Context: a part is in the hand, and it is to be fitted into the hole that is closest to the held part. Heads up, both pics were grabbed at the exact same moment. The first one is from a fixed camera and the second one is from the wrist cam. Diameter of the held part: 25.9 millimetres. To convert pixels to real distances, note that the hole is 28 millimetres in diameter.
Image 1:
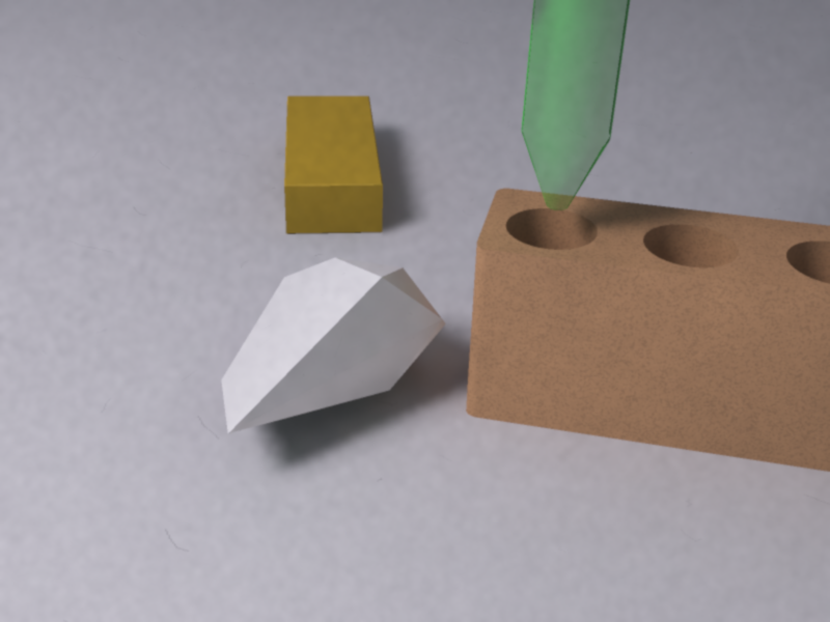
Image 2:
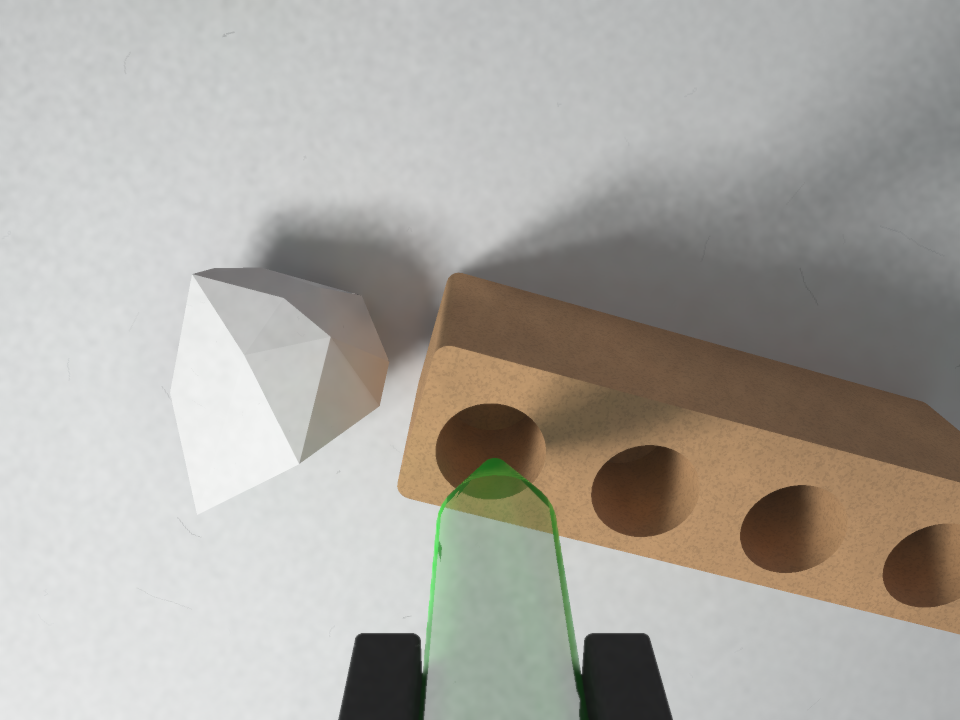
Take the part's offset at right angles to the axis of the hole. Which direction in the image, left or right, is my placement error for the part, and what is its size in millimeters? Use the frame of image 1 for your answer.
Right, 1.0 mm
